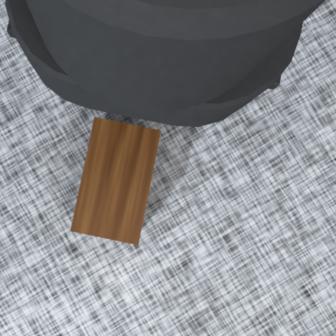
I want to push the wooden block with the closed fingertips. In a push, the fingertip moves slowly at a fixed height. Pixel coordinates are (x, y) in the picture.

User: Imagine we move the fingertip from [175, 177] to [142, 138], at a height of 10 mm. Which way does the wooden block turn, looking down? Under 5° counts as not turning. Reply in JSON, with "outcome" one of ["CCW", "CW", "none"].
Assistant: {"outcome": "CCW"}
